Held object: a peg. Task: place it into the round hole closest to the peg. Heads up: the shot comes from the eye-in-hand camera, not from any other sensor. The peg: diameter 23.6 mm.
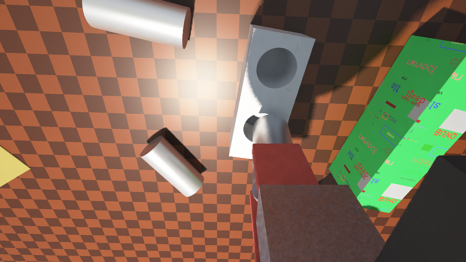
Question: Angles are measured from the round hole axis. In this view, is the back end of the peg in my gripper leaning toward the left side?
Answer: Yes
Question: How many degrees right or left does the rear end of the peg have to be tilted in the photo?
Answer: 5° right.
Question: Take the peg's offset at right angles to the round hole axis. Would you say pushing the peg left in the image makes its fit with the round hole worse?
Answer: No
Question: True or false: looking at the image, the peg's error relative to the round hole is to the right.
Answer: True
